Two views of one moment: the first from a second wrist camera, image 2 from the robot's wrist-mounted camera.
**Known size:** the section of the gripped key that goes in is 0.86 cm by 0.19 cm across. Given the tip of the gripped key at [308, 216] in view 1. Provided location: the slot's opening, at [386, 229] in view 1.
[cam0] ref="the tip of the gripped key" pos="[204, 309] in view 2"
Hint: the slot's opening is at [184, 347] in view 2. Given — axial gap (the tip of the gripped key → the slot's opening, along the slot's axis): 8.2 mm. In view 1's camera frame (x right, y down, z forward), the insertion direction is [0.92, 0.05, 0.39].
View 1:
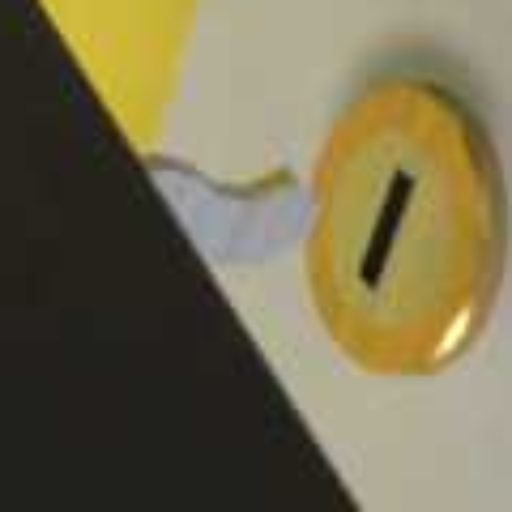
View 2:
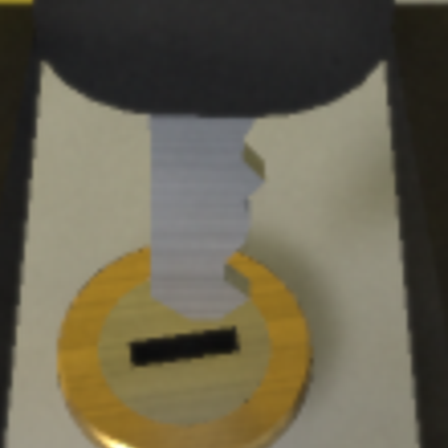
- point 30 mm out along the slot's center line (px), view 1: [20, 214]
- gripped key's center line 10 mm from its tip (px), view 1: [185, 204]
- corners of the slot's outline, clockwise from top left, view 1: [397, 165], [416, 181], [375, 292], [357, 274]
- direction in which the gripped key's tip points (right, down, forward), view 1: [0.93, 0.09, 0.36]
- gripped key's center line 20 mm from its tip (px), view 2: [208, 156]
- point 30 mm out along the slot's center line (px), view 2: [178, 140]
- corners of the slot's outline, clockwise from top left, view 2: [128, 342], [235, 326], [240, 352], [132, 368]
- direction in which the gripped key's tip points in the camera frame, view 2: [-0.02, 0.66, 0.75]
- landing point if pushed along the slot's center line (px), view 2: [205, 359]
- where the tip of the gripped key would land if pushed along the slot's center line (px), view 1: [403, 220]

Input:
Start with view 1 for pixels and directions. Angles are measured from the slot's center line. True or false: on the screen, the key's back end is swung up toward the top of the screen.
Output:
True

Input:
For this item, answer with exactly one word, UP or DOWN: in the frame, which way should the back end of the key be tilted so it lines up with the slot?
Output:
DOWN

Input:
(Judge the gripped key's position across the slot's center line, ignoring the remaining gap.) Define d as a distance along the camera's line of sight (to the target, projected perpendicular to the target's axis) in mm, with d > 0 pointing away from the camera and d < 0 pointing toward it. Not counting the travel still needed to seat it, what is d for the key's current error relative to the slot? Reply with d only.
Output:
-2

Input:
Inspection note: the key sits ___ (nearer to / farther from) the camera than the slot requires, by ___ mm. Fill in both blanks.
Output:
Nearer to, 2 mm

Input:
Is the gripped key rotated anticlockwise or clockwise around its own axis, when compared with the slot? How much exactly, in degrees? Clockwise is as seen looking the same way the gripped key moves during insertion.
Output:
9 degrees clockwise

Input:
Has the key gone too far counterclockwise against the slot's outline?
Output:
No

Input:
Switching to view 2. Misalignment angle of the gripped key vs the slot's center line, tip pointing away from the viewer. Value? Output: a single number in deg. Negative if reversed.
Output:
-3
